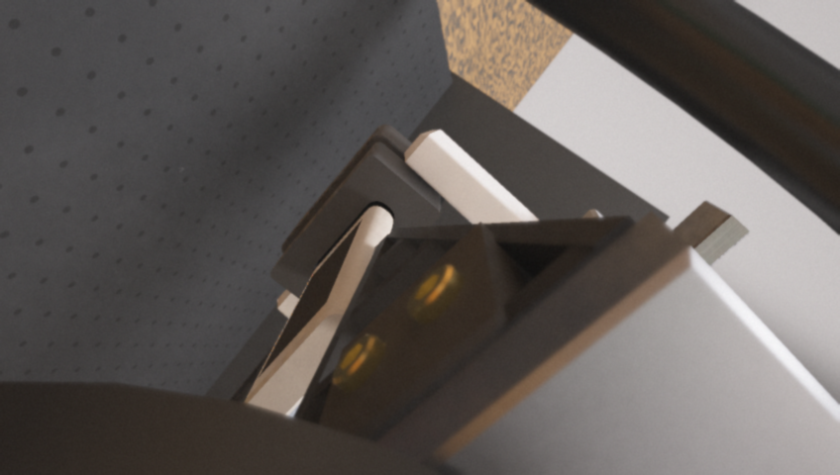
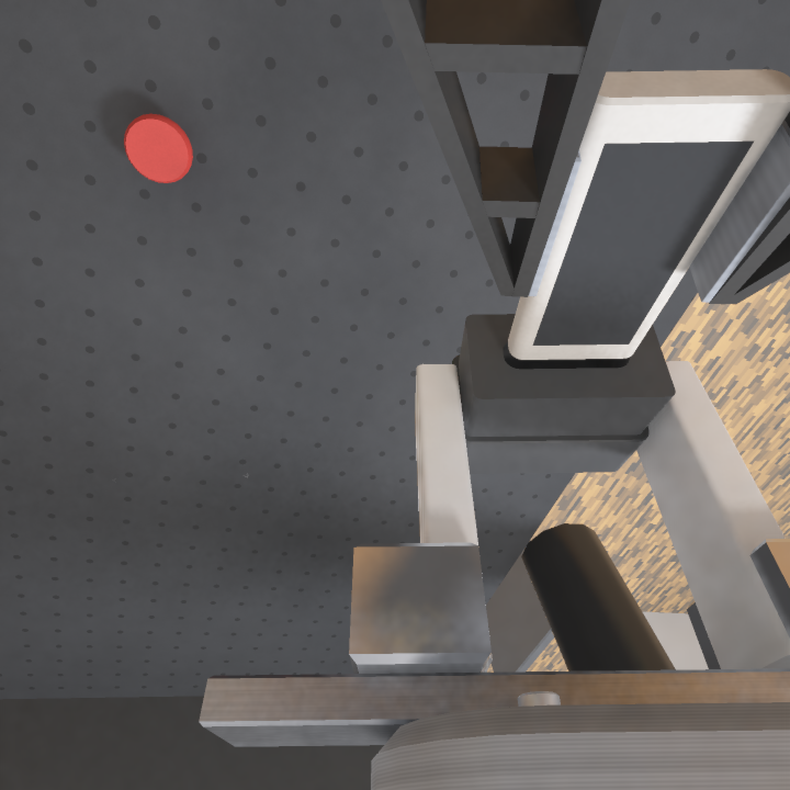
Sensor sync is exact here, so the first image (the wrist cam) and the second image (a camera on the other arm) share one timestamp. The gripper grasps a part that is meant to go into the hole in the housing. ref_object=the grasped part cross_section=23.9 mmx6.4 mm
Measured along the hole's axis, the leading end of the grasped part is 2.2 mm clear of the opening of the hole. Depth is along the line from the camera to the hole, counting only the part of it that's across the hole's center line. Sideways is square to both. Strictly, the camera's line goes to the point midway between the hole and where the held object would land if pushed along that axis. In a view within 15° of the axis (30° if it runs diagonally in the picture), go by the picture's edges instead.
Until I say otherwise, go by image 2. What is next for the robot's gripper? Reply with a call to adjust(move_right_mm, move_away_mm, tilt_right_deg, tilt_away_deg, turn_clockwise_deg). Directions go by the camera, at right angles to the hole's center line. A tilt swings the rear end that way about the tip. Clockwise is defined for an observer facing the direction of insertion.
adjust(-0.2, 0.1, 0, 0, 0)

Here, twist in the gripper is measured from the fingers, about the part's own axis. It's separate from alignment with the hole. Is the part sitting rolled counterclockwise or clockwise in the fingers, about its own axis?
Counterclockwise
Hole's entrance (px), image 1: [352, 245]
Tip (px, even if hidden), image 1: [352, 248]
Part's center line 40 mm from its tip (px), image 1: [314, 340]
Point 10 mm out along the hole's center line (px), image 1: [345, 262]
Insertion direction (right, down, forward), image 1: [0.04, -0.34, 0.94]
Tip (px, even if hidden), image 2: [569, 347]
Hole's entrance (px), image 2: [565, 353]
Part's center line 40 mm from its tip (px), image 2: [657, 157]
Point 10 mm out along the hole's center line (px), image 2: [581, 320]
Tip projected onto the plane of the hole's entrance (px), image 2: [566, 354]
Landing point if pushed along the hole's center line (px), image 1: [353, 245]
